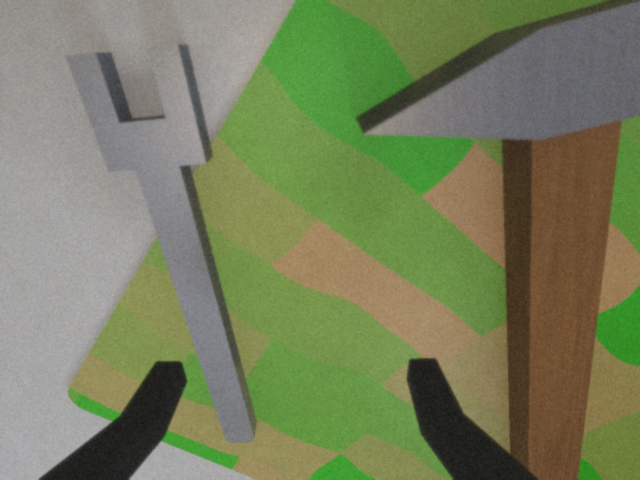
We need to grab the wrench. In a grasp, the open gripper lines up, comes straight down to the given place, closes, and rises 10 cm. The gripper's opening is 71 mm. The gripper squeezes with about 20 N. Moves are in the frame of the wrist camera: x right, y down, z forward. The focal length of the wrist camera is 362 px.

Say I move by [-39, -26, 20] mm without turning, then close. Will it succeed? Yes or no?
Yes

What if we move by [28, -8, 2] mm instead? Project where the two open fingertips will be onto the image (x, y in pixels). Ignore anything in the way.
[274, 347] and [493, 344]
